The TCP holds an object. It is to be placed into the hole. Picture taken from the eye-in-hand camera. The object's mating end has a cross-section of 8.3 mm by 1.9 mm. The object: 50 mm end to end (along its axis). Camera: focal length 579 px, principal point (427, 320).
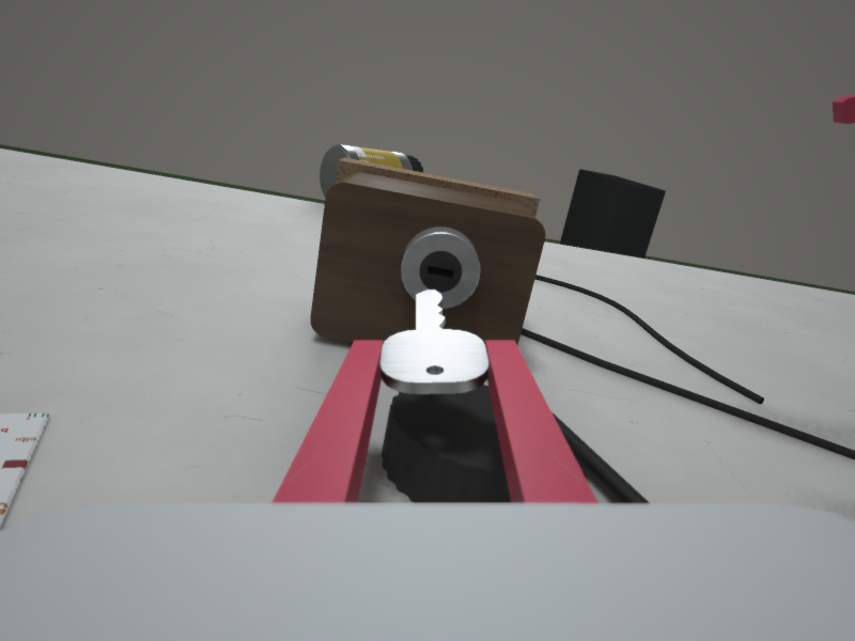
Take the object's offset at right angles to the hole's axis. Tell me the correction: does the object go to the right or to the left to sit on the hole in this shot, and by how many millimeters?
To the right, 3.2 millimeters
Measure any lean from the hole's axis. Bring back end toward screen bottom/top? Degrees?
Toward screen top, 7°
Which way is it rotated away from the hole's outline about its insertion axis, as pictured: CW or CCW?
CCW
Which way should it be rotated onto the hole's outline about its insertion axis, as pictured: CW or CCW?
CW
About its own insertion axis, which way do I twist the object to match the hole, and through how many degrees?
Clockwise, through 11 degrees.
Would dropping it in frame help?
Yes
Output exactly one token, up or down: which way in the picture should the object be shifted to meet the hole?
down
